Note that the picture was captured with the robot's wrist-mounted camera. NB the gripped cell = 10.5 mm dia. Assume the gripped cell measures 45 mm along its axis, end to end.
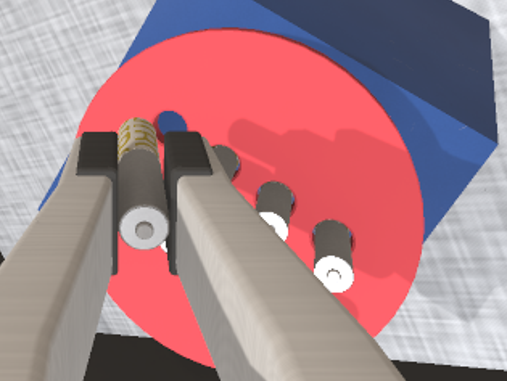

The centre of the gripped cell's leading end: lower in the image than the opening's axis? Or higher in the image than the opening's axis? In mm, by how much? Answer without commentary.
Higher, 9 mm

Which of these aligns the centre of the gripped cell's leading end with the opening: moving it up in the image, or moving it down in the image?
Down

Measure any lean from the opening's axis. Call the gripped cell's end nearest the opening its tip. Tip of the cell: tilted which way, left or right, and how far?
19° to the left

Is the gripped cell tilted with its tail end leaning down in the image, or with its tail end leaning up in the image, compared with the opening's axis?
Down

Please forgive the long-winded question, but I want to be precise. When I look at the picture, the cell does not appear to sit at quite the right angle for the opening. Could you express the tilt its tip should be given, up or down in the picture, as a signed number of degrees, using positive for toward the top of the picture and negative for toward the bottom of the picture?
-9°

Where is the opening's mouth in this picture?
(169, 128)

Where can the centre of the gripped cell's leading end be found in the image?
(136, 134)

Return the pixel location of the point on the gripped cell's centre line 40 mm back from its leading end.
(143, 217)

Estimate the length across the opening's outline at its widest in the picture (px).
36 px

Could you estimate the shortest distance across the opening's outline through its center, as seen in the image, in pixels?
33 px

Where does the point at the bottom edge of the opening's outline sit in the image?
(169, 146)

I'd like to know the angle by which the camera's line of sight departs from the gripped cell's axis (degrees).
25°

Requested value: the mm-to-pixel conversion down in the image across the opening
2.9

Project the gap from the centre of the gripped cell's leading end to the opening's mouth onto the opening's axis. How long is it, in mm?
40 mm

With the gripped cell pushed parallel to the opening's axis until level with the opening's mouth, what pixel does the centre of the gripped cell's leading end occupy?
(171, 103)

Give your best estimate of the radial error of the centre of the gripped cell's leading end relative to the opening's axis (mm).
9 mm
